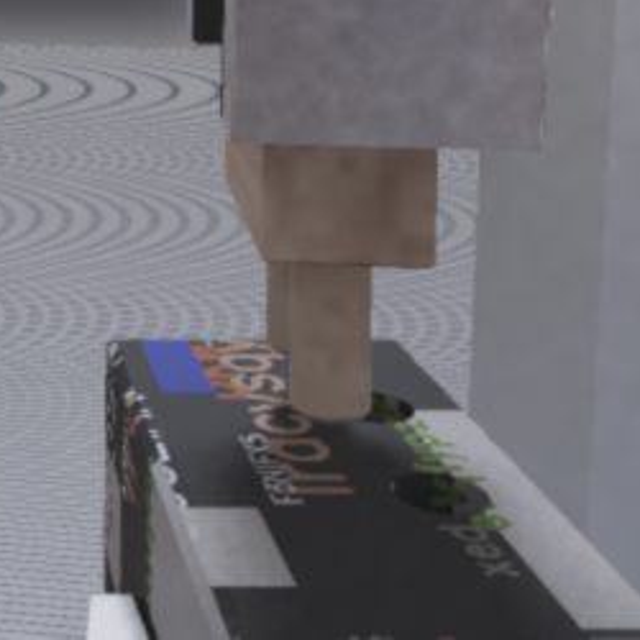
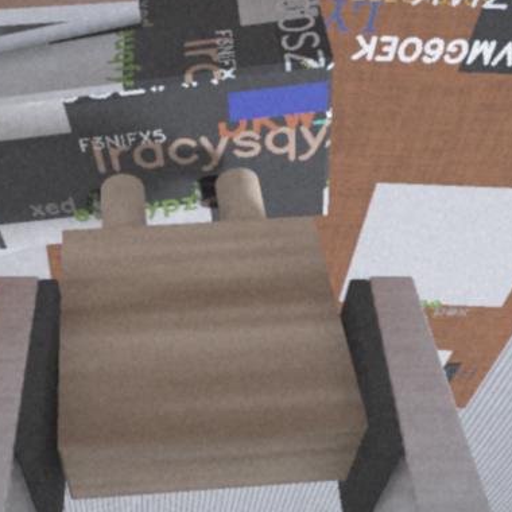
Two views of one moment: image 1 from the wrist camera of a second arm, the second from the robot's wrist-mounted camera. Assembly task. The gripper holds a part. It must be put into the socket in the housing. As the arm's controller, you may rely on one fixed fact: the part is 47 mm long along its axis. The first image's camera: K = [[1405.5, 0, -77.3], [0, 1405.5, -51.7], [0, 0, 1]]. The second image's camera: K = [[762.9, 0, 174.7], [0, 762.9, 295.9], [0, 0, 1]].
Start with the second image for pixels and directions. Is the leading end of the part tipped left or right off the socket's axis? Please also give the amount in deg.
left, 3°
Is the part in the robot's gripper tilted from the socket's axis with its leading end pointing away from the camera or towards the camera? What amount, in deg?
0°
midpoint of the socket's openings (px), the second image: [160, 197]
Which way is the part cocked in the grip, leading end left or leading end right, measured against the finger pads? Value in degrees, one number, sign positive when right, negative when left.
-4
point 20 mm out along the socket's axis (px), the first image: [410, 219]
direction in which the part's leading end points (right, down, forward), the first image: [-0.01, 1.00, 0.02]
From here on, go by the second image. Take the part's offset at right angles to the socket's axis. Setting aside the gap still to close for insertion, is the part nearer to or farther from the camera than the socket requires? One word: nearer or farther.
nearer
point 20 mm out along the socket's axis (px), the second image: [162, 294]
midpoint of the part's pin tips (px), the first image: [314, 378]
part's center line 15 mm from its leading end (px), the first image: [316, 210]
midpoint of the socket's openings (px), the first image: [404, 447]
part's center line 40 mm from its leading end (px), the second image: [206, 416]
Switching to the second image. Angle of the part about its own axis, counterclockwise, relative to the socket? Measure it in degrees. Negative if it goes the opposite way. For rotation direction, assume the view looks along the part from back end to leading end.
-7
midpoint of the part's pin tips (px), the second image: [179, 184]
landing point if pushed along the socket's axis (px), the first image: [313, 428]
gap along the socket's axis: 5 mm
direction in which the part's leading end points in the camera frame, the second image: [-0.08, -0.78, 0.62]
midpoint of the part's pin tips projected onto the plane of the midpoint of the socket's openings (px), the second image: [178, 163]
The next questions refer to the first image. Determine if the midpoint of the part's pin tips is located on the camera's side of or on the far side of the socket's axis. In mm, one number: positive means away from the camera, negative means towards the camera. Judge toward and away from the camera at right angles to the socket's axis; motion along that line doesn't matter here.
2
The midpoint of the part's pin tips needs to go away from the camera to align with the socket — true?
no
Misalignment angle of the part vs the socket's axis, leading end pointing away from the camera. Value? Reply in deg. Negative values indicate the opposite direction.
-3
